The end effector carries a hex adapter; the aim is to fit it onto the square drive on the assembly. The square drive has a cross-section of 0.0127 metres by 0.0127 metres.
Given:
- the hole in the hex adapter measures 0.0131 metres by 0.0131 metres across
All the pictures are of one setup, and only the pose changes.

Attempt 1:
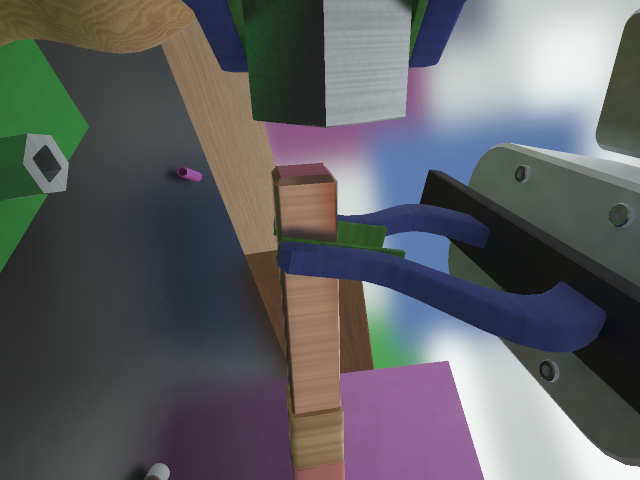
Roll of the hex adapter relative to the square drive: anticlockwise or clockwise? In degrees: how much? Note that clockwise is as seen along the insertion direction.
17° anticlockwise
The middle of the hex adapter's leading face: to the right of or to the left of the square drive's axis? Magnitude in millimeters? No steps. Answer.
5.8 mm right

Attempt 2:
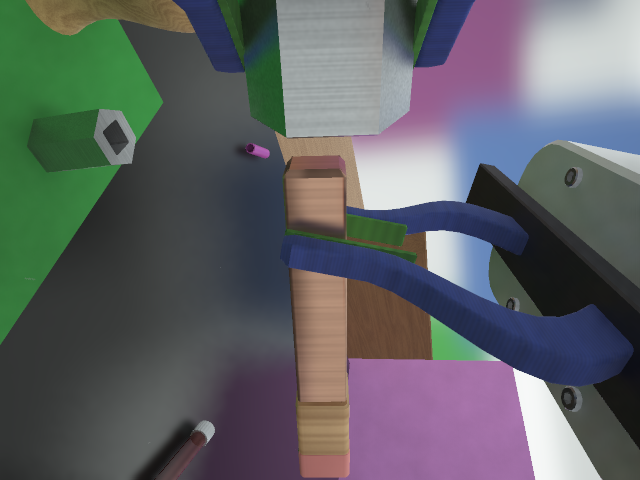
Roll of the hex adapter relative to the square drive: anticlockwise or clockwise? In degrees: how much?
1° anticlockwise
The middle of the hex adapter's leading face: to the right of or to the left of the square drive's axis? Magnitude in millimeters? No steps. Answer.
3.2 mm right

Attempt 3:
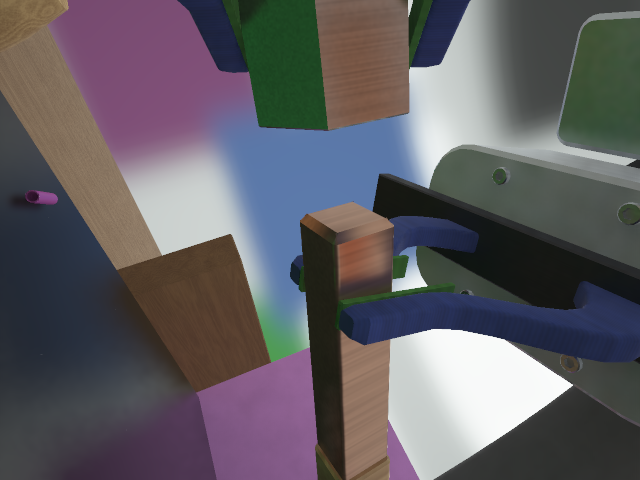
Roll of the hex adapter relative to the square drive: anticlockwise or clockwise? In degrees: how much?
7° clockwise
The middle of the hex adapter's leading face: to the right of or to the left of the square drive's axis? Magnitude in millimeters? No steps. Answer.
1.2 mm left

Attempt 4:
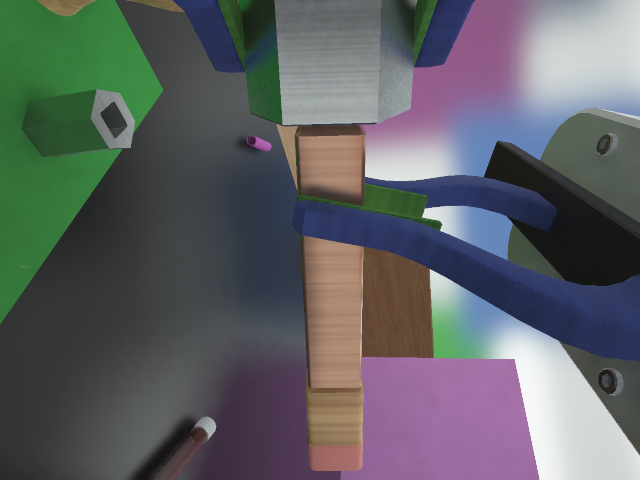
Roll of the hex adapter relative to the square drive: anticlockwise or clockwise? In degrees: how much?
0°
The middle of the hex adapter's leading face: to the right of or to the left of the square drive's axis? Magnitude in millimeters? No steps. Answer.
0.0 mm
